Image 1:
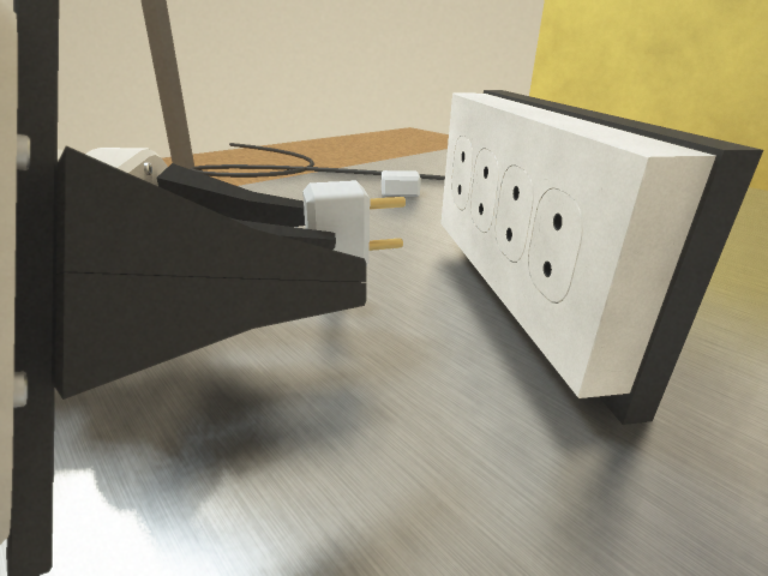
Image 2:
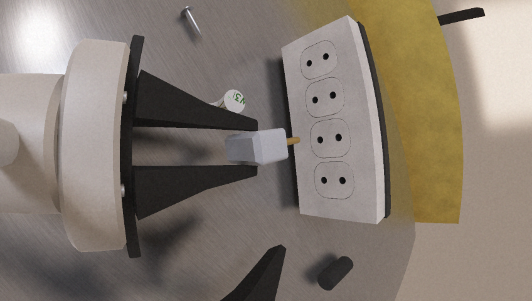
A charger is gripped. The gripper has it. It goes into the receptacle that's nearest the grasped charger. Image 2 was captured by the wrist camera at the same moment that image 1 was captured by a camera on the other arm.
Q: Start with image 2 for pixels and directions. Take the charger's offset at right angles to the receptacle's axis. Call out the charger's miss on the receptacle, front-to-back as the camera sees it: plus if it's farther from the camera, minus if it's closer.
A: +2.6 mm
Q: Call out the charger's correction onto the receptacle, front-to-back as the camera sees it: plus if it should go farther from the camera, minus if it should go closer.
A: -2.6 mm
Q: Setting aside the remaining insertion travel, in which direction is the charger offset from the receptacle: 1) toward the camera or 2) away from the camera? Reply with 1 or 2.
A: 2
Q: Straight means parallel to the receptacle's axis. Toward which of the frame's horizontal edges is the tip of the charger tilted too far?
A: Toward the top edge
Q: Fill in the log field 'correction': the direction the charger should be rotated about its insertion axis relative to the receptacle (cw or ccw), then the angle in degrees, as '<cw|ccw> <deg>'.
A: ccw 3.8
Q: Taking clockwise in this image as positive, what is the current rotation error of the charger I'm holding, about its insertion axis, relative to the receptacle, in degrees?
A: +3.8°
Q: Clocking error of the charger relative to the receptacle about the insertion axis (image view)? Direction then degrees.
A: CW 3.8 deg
